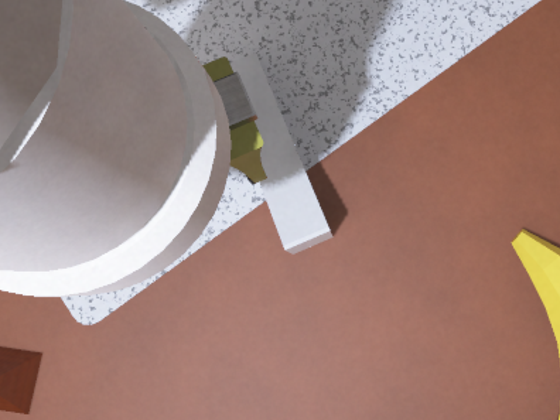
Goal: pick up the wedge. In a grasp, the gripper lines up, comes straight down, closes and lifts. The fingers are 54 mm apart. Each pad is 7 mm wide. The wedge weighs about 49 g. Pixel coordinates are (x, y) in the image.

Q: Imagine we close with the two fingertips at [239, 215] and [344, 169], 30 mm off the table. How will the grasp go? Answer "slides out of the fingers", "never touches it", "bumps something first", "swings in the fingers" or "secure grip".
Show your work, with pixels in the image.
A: Way in: clear.
The fingers overlap it by 5 mm from their tips.
Width at the pads: 21 mm
Once gripped, the pads press on it head-on.
Weight: about 49 g
Center of mass: [282, 174], 13 mm horizontally from the middle of where it's gripped
The pads can hold that.
Answer: secure grip
